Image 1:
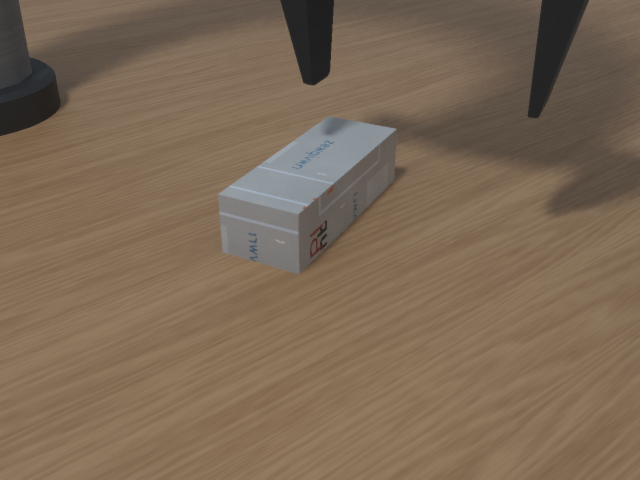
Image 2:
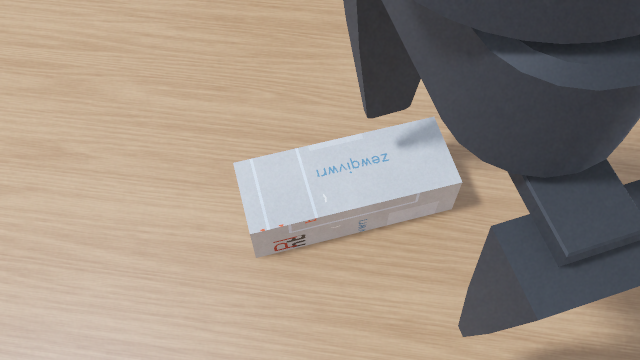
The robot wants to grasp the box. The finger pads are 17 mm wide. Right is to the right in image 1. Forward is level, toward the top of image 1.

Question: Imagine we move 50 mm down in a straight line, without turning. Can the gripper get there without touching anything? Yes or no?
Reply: No
